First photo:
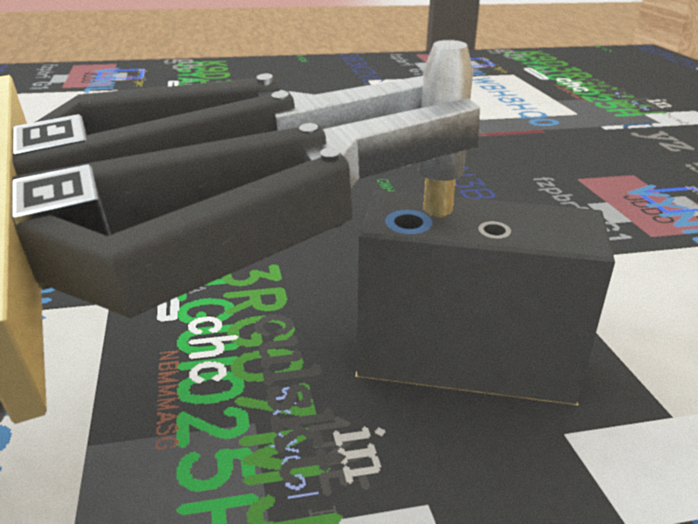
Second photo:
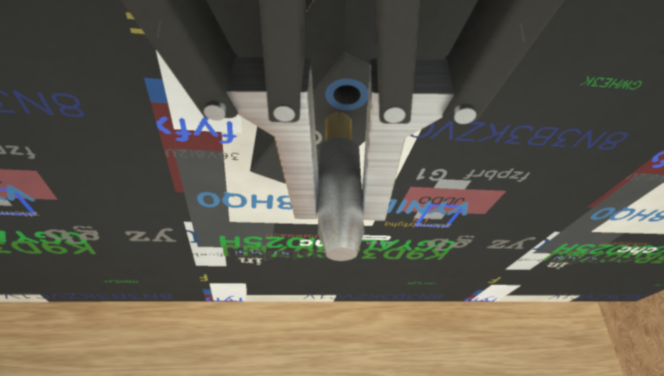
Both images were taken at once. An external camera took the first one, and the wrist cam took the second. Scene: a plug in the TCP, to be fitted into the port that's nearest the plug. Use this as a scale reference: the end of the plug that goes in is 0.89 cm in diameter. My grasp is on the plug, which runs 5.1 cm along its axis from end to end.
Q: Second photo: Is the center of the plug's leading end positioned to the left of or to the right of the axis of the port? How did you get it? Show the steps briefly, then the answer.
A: Leading end at (338, 118), port at (346, 94)
Gap along the axis ≈ 3.0 mm
Pushed straight in, it lands at (338, 112)
Its miss has a component of 8.2 px left
Scale that way ≈ 2.93 px/mm
Offset = 8.2 / 2.93 = 2.8 mm
=> Left
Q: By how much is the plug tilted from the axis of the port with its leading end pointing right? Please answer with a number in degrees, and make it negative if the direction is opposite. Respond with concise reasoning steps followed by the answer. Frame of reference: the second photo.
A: Leading end at (338, 118)
50 mm back along its center line: (341, 251)
If it were straight, that would be at (334, 250)
The difference has a component of 7.2 px right
At about 3.53 px/mm, that's 7.2 / 3.53 = 2.0 mm
Its rear end leans asin(2.0 / 50) = 2° that way, so its leading end points left
=> -2
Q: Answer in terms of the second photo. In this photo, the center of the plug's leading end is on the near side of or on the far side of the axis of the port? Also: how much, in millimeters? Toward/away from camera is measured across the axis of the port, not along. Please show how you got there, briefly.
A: The second photo: leading end at (338, 118), port at (346, 94)
The first photo: leading end at (437, 212), port at (408, 221)
Let g be the gap along the axis, d the offset away from the second photo's camera, and s the offset to the right in the second photo
s ≈ -2.8 mm
In the second photo it looks 8.0 mm out along the axis: 0.71 g + 0.71 d + 0.01 s = 8.0
In the first photo it looks 8.7 mm across the axis (right is positive): 0.89 d - 0.46 s = 8.7
Solving: g = 3.0 mm, d = 8.3 mm
=> 8.3 mm to the far side
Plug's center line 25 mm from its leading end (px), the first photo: (443, 136)
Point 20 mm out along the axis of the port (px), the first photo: (412, 163)
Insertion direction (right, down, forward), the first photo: [0.00, 0.82, 0.57]
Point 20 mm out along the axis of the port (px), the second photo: (346, 141)
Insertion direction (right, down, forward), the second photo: [0.02, -0.83, 0.56]
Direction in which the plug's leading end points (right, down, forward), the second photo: [-0.02, -0.83, 0.55]
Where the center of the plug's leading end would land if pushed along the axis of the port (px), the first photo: (436, 221)
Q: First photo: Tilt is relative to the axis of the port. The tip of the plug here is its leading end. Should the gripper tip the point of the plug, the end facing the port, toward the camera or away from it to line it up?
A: Away from it
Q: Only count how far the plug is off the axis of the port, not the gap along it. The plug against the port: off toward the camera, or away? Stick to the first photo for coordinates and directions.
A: away
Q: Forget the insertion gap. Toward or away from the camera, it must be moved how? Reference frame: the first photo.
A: Toward the camera
